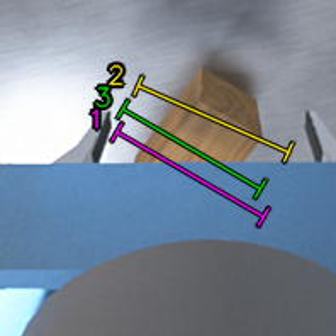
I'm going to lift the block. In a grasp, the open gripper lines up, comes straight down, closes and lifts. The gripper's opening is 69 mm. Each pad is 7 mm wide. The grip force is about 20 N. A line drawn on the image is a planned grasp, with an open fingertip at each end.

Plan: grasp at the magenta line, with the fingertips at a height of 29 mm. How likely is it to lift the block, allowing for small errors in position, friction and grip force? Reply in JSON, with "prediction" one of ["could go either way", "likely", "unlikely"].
{"prediction": "unlikely"}
